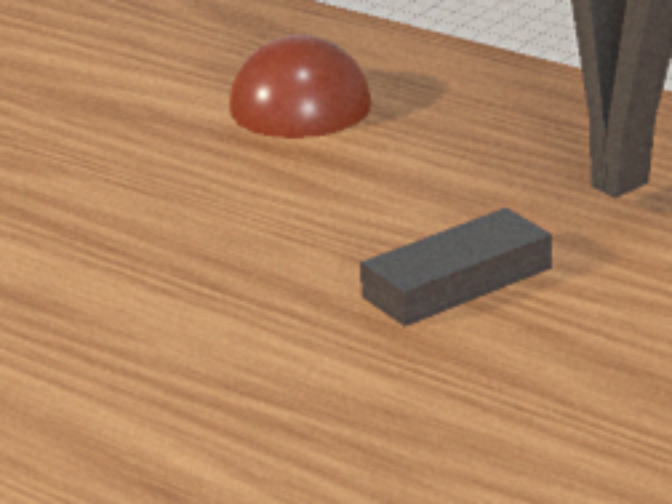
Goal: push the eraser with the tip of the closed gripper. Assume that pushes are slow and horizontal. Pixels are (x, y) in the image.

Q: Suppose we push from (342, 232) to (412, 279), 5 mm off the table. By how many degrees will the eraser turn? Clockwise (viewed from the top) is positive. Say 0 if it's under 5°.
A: -23
